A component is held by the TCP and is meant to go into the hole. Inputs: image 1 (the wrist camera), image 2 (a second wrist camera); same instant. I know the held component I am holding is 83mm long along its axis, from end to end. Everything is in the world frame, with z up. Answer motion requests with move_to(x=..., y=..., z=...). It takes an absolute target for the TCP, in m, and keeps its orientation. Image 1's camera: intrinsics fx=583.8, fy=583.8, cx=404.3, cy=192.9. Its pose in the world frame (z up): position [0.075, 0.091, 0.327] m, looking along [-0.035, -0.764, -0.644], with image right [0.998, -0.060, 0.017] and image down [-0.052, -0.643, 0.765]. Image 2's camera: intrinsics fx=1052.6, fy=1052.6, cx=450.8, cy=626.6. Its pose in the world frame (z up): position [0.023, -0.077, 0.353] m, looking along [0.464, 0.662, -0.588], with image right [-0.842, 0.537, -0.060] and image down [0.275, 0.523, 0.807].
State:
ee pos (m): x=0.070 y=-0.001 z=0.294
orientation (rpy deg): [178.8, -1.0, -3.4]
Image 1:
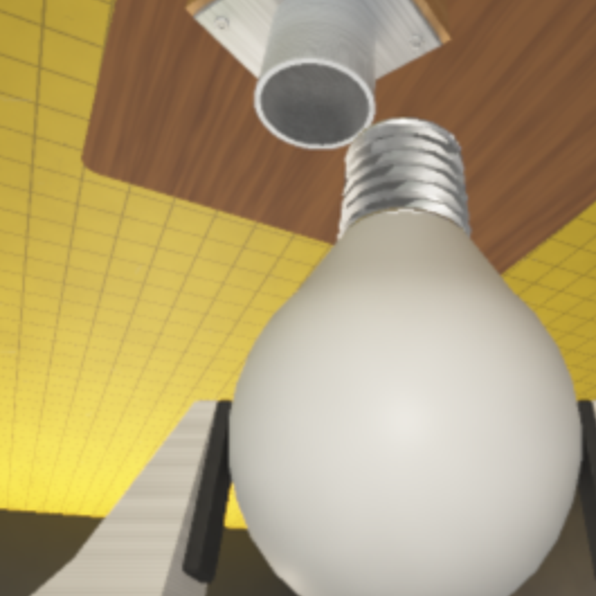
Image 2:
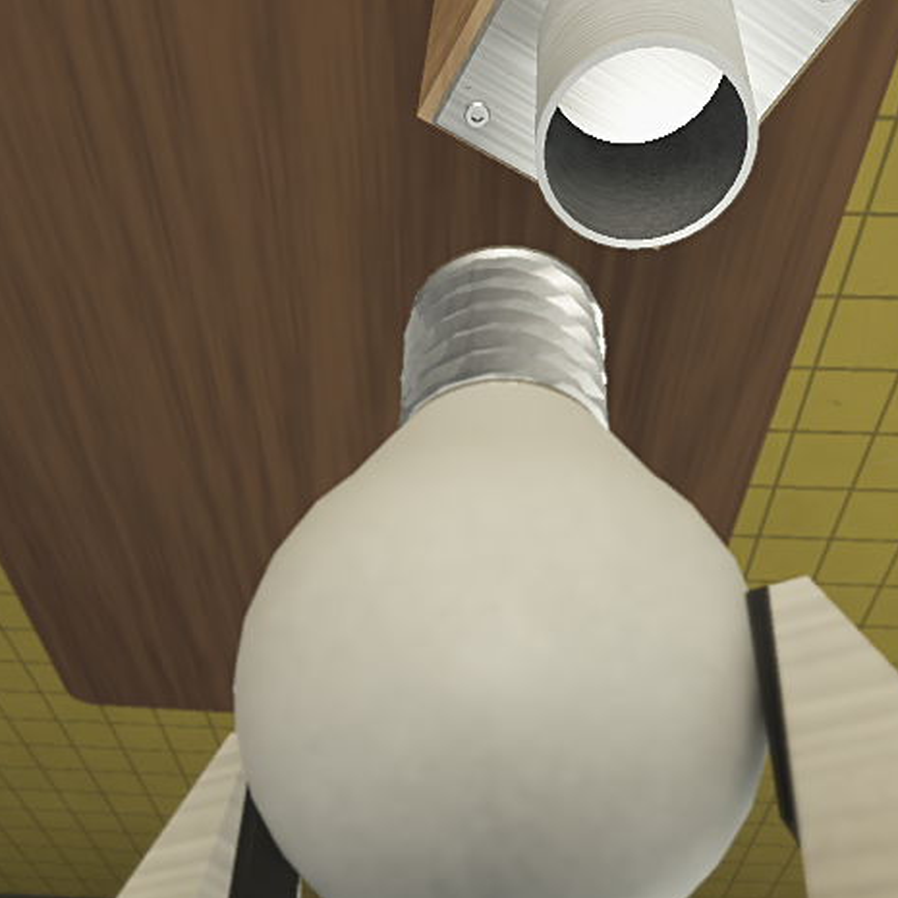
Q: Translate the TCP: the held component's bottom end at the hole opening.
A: move_to(x=0.048, y=-0.003, z=0.274)
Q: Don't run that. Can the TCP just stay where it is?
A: move_to(x=0.070, y=-0.001, z=0.294)
